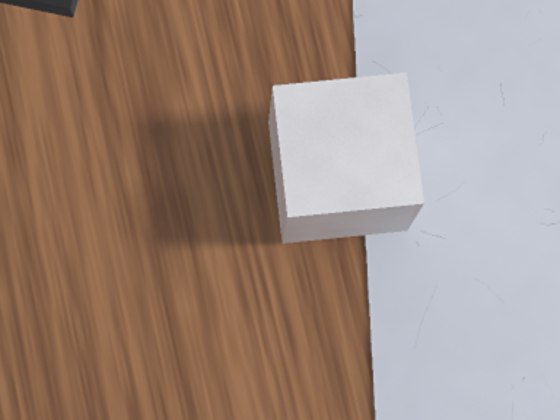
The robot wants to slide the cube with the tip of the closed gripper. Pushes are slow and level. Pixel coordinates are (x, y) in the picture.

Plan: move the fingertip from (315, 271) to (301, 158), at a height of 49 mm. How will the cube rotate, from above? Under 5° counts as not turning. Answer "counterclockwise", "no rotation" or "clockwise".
clockwise
